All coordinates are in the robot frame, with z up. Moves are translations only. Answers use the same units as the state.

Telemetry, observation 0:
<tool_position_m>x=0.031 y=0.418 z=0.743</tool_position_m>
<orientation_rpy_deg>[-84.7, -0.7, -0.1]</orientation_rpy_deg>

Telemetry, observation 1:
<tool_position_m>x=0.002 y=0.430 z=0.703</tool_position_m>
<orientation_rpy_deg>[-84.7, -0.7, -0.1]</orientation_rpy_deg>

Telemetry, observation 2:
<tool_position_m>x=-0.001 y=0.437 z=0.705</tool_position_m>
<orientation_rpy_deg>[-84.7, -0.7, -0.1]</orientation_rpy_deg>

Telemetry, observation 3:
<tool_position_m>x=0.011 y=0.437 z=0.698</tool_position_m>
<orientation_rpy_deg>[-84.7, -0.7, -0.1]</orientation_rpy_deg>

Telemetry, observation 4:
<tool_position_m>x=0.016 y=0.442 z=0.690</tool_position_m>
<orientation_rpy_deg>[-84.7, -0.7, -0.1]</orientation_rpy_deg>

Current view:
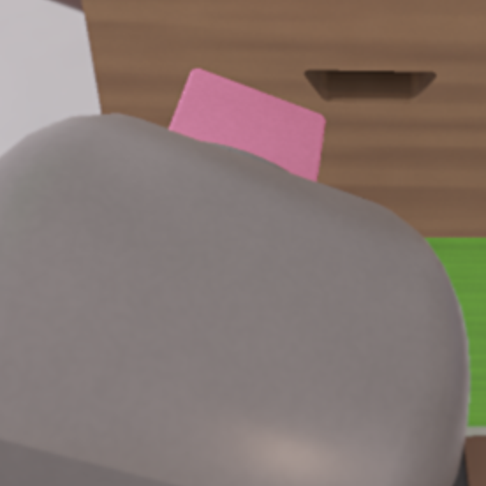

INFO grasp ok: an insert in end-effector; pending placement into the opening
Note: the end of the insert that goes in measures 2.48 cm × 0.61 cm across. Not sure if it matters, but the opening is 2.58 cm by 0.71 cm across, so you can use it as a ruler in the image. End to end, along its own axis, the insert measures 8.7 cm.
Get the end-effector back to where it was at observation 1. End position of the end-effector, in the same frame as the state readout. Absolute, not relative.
x=0.002 y=0.430 z=0.703
